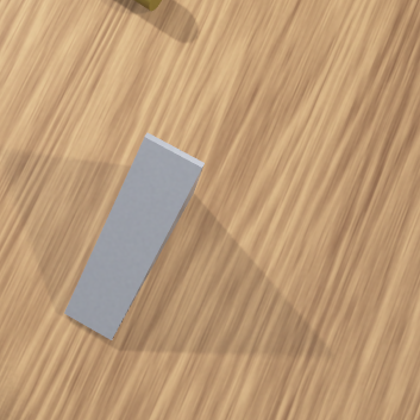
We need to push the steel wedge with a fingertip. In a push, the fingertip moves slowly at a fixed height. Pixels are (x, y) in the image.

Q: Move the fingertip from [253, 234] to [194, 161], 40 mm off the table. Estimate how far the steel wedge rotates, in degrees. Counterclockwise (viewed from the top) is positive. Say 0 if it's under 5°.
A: 18
